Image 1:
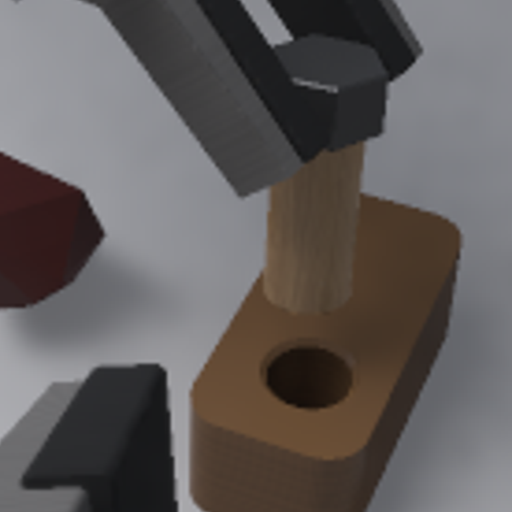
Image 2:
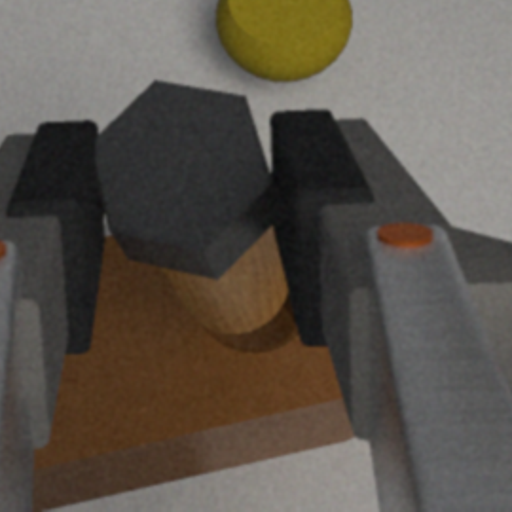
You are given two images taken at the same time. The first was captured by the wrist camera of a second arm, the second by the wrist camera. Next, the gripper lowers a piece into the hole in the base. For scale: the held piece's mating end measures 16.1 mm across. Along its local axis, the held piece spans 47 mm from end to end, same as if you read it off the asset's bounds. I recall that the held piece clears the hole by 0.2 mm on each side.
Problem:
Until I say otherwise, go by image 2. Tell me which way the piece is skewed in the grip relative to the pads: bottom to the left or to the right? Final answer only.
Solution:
Right
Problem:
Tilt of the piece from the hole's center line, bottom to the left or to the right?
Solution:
Right
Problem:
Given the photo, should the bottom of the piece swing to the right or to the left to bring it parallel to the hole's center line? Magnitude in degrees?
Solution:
8.3 degrees left
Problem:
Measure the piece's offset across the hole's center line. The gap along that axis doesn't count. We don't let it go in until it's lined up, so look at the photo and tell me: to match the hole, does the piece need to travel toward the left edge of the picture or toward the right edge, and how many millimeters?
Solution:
Toward the right edge, 2.7 mm
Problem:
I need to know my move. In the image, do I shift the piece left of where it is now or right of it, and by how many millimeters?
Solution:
Right of it, 2.7 mm
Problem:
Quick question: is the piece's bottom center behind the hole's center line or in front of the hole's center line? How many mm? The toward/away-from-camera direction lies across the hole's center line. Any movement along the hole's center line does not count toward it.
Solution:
4.2 mm in front
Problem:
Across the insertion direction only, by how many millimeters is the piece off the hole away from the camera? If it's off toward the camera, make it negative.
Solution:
-4.2 mm
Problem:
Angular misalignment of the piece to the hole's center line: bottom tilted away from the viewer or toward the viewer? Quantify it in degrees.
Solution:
5.5 degrees away
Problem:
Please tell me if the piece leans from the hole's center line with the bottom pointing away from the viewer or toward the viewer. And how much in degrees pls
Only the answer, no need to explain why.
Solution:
5.5 degrees away
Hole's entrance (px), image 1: [310, 372]
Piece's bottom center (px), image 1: [306, 295]
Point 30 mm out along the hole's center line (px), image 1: [320, 253]
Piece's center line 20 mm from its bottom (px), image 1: [314, 200]
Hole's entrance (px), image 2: [252, 295]
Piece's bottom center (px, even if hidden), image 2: [234, 282]
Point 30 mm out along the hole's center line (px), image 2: [256, 215]
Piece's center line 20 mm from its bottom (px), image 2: [213, 237]
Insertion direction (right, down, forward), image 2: [0.10, 0.52, 0.85]
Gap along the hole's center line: 15.6 mm
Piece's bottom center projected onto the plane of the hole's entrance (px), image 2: [233, 319]
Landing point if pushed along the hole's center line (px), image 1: [301, 354]
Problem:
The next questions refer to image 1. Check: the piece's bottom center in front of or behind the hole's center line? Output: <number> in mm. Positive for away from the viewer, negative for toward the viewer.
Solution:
+4.7
